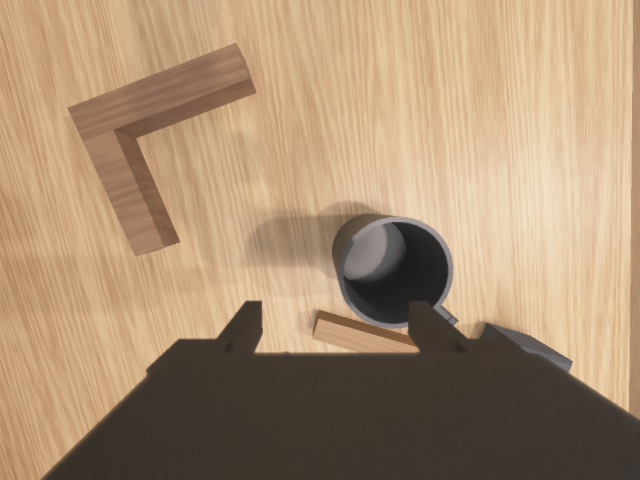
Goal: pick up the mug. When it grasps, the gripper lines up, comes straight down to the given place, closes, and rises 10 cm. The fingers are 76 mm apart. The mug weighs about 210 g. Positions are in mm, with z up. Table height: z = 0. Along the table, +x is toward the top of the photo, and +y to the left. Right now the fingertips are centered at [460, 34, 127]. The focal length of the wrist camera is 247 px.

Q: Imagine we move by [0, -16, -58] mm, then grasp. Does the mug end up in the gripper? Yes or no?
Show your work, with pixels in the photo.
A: Open fingertips: [301, 282] and [401, 283]
Their height above the table: 68 mm
Way in: clear.
The fingers overlap it by 18 mm from their tips.
Width at the pads: 10 mm
Once gripped, the pads press on it about 5° from head-on.
Weight: about 210 g
Center of mass: [383, 263], 40 mm horizontally from the middle of where it's gripped
The pads can hold that.
Answer: Yes
